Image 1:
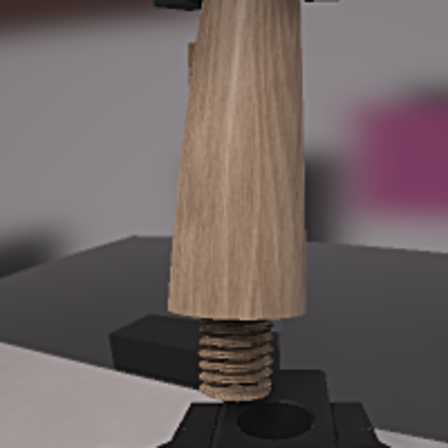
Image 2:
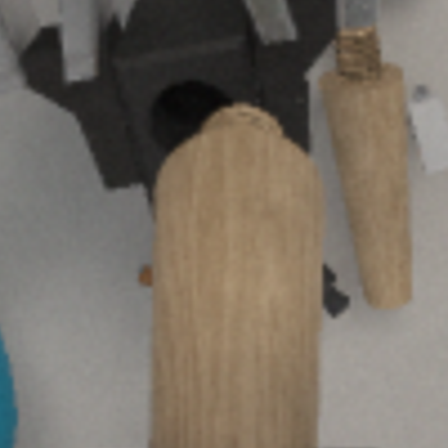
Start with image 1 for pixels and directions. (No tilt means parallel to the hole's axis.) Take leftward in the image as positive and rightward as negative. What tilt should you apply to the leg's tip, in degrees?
-3°
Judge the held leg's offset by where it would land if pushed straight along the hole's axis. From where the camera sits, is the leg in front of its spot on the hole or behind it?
behind
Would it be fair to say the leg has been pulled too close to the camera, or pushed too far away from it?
pushed
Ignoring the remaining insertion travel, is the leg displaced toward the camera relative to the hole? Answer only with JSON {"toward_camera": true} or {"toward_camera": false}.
{"toward_camera": false}
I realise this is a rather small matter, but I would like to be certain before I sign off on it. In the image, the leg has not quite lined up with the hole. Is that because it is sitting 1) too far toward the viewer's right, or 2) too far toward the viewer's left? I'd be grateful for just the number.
2
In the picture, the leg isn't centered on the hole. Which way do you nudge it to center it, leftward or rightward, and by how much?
Rightward, 8.4 mm
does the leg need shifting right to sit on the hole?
yes
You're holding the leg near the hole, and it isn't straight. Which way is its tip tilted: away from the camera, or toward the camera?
toward
